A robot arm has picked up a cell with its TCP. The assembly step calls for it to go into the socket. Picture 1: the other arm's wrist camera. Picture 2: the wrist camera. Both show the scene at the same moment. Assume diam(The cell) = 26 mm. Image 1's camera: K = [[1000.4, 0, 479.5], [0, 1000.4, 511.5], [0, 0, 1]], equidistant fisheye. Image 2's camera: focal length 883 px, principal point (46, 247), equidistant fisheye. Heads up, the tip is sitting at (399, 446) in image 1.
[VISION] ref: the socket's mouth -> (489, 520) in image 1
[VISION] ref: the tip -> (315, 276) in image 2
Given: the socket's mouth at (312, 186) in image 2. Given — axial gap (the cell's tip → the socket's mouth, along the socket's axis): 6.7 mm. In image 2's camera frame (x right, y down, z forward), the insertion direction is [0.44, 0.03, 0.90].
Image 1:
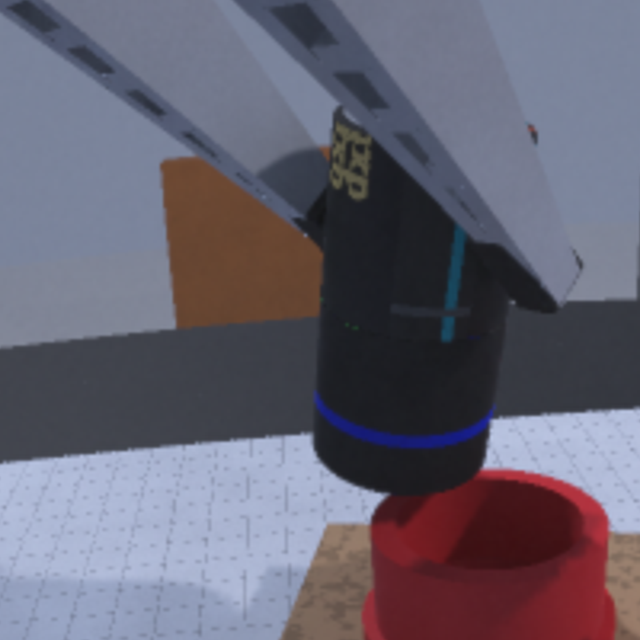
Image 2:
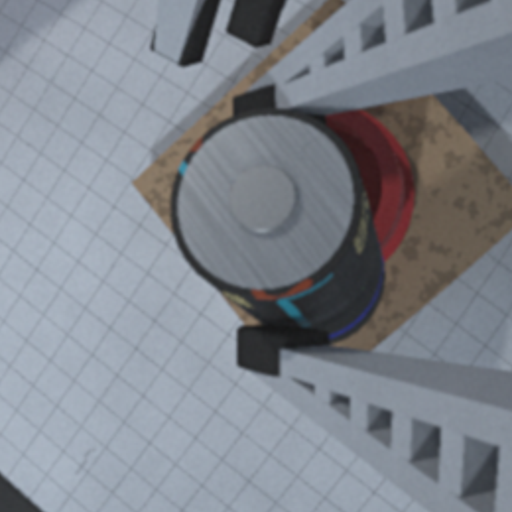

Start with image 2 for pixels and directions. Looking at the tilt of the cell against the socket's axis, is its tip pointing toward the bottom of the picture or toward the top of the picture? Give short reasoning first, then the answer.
Tip at (315, 276)
50 mm back along its center line: (264, 200)
If it were straight, that would be at (258, 276)
The difference has a component of 76.3 px toward the top of the picture
At about 7.78 px/mm, that's 76.3 / 7.78 = 9.8 mm
Its rear end leans asin(9.8 / 50) = 11° that way, so its tip points toward the bottom of the picture
=> down

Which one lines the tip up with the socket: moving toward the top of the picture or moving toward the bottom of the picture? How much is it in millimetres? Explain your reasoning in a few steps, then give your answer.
Tip at (315, 276), socket at (312, 186)
Gap along the axis ≈ 6.7 mm
Pushed straight in, it lands at (320, 276)
Its miss has a component of 90.2 px toward the bottom of the picture
Scale that way ≈ 5.26 px/mm
Offset = 90.2 / 5.26 = 17.1 mm
=> up, 17.1 mm

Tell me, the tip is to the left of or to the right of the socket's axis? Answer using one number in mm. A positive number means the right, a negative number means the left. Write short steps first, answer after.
Tip at (315, 276), socket at (312, 186)
Gap along the axis ≈ 6.7 mm
Pushed straight in, it lands at (320, 276)
Its miss has a component of 7.2 px to the right
Scale that way ≈ 5.13 px/mm
Offset = 7.2 / 5.13 = 1.4 mm
=> 1.4
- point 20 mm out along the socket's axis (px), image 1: (490, 389)
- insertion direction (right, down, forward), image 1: [0.00, 0.88, 0.47]
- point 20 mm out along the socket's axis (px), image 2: (294, 174)
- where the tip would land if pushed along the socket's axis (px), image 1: (401, 486)
